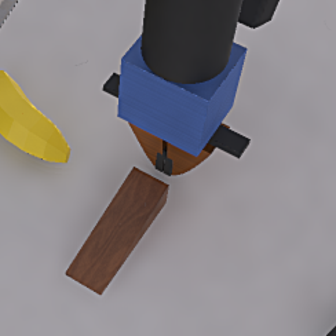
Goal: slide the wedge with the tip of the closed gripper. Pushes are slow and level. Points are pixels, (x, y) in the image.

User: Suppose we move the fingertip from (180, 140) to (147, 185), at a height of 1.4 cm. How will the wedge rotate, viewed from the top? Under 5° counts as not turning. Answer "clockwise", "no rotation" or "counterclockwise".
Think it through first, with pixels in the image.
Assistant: In the image, it goes mostly down.
The center of mass is at (126, 220). Projected to the push's height, it's at (126, 215).
The push's line passes through the center of mass.
Pushing down, through the center of mass, slides it with almost no turn.
Answer: no rotation
